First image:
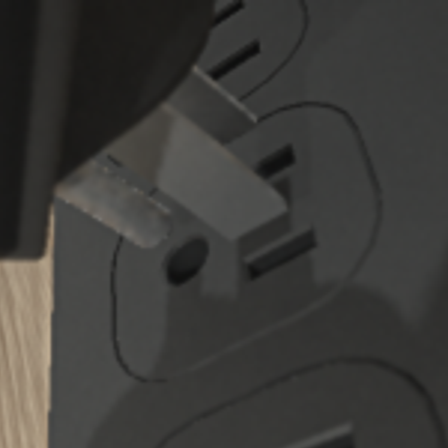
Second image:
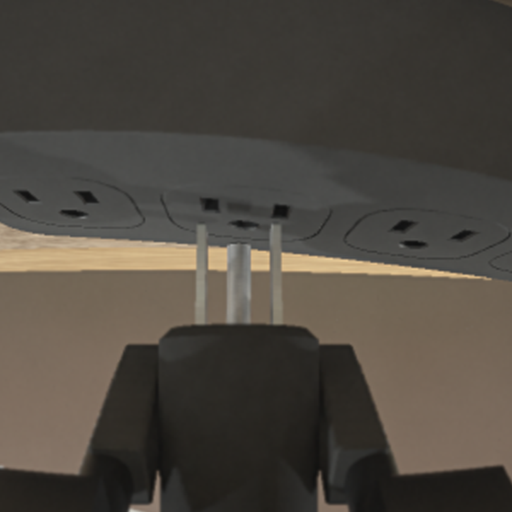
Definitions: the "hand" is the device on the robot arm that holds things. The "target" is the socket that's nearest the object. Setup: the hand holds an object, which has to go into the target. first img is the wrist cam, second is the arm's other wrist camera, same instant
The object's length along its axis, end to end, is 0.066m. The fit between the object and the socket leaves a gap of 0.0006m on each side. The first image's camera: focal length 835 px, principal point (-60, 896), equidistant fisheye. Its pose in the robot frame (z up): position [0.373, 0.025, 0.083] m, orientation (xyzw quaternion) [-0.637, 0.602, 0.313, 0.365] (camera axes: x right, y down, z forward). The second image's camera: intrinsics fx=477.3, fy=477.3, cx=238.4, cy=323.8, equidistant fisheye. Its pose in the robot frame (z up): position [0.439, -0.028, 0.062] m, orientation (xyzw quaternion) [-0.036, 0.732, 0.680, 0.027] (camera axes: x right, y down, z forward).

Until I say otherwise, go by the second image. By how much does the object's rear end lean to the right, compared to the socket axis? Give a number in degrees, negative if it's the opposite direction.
5.0
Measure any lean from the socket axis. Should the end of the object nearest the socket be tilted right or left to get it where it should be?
right
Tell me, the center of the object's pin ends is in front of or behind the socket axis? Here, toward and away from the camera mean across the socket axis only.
In front
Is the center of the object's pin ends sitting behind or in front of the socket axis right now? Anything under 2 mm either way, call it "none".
none
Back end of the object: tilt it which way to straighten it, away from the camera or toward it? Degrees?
Away from the camera, 2.1°
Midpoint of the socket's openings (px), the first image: (228, 233)
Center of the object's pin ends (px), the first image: (203, 202)
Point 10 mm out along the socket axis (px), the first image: (152, 176)
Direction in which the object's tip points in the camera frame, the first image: [0.82, 0.00, 0.57]
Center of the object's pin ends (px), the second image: (238, 235)
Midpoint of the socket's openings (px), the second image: (245, 217)
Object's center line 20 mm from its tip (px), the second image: (238, 343)
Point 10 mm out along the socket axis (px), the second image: (240, 268)
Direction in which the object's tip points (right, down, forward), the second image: [0.00, -0.99, 0.11]
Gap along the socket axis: 4.0 mm
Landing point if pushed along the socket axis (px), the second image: (240, 215)
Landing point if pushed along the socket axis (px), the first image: (232, 225)
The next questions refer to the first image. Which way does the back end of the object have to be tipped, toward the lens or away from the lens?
Away from the lens
